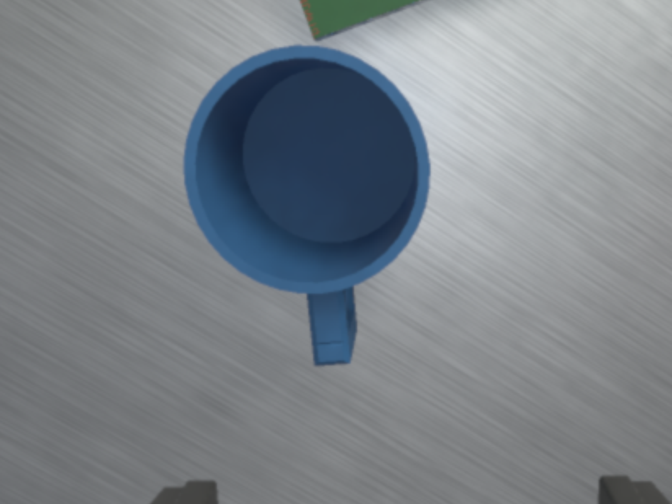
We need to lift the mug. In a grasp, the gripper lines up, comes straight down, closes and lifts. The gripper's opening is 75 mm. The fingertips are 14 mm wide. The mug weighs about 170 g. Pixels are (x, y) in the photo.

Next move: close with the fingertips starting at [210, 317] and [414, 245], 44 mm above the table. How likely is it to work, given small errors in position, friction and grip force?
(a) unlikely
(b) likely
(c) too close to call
c
